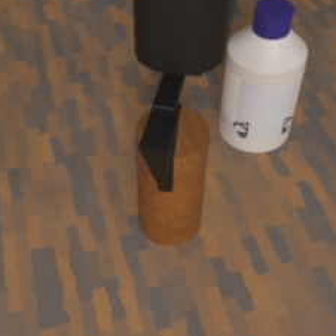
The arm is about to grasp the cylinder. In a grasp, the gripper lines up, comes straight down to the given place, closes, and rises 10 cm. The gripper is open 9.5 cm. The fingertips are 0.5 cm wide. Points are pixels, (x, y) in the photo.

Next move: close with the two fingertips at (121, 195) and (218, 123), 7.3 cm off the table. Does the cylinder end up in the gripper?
Yes
